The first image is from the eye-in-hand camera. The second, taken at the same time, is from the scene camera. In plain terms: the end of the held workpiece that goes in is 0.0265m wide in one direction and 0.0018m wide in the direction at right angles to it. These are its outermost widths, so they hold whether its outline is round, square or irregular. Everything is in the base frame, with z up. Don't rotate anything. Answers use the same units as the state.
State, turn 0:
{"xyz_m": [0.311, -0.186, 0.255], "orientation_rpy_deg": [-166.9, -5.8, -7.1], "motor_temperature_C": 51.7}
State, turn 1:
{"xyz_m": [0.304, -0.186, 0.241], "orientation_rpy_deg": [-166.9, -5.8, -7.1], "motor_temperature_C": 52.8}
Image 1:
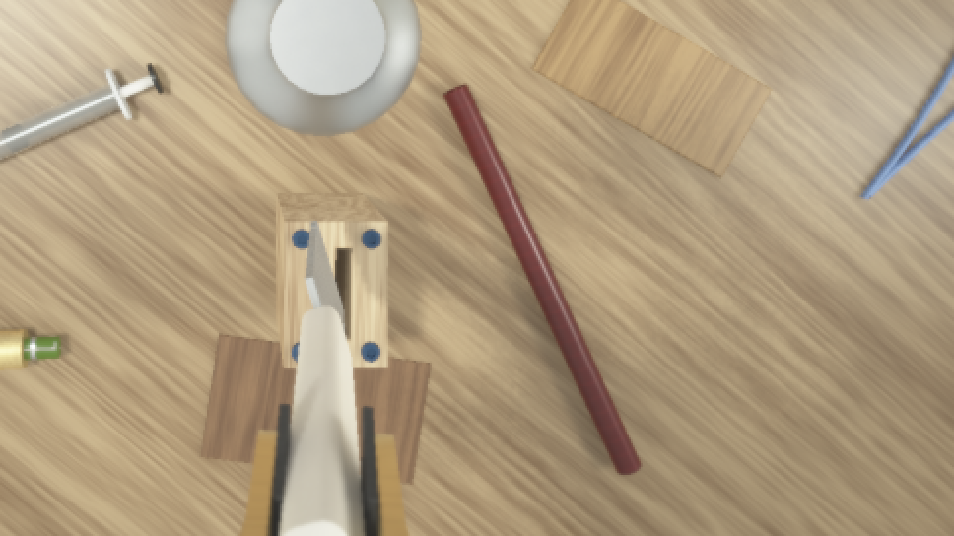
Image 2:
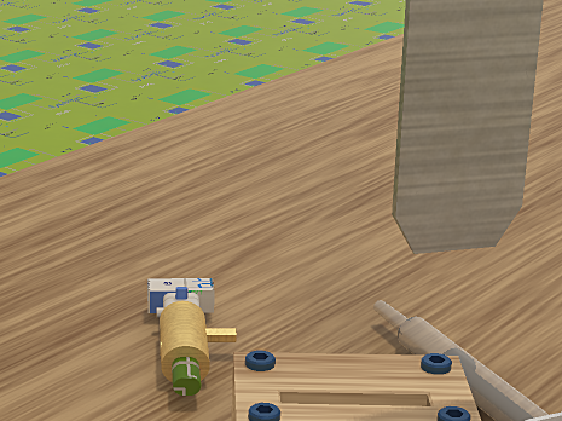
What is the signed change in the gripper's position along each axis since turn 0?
[-0.007, 0.000, -0.014]

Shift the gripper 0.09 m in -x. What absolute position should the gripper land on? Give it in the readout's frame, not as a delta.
[0.214, -0.186, 0.241]

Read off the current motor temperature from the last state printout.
52.8 C
